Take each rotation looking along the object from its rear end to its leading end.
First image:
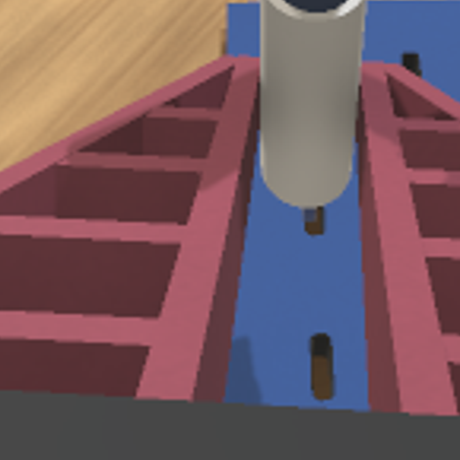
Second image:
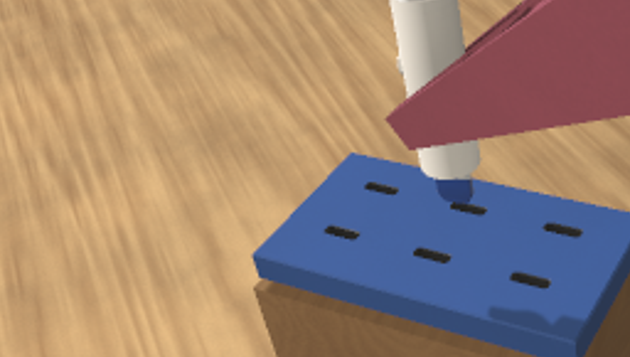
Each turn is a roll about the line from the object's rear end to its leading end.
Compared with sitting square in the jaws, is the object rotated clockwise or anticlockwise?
Anticlockwise

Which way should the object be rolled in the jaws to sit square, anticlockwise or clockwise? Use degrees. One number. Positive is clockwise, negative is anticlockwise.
12
